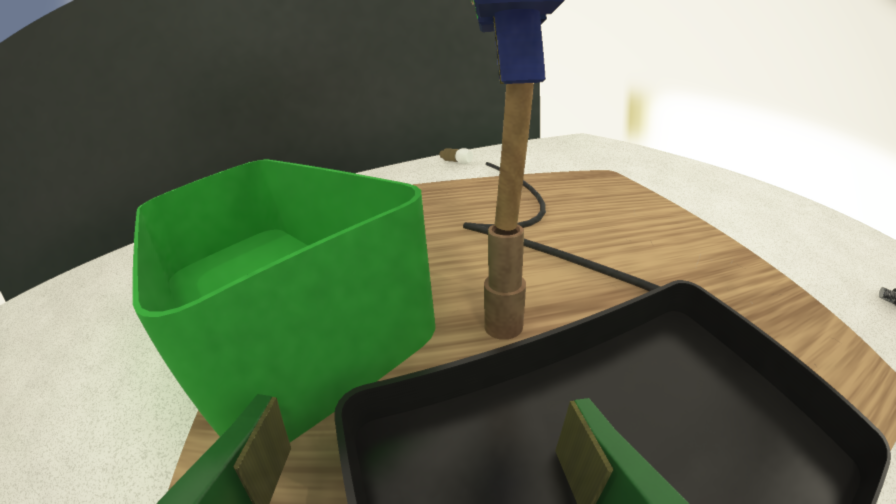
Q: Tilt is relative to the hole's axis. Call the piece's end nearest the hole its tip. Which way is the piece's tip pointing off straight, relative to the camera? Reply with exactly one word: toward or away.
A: away
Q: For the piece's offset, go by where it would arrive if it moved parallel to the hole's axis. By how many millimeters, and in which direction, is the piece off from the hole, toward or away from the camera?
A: 1.9 mm away from the camera
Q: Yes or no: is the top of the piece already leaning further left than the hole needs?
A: no
